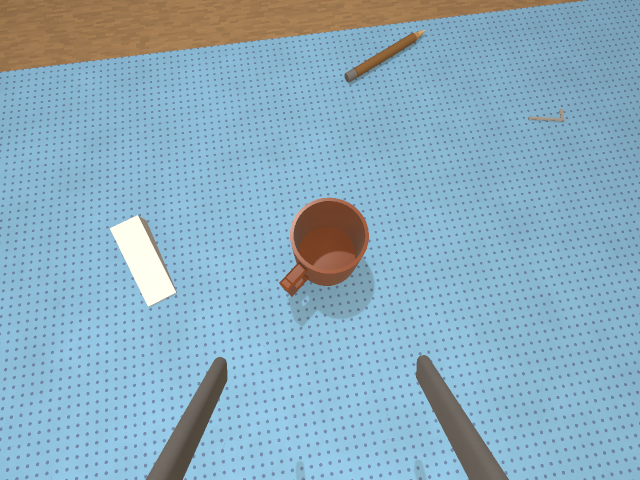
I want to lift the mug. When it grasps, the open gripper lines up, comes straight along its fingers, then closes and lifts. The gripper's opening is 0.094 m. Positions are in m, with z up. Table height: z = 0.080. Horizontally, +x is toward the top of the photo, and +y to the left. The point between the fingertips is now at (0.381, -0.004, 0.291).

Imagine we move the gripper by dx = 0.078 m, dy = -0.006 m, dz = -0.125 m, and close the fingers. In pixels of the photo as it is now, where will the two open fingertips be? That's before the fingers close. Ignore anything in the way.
(275, 263) and (376, 263)

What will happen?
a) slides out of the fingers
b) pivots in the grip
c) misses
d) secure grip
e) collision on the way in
a

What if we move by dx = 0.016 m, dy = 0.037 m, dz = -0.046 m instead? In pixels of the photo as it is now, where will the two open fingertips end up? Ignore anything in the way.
(191, 333) and (336, 332)

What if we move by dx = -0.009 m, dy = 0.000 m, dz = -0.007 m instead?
(230, 387) and (413, 385)

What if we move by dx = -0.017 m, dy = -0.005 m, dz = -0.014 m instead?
(242, 400) and (419, 398)
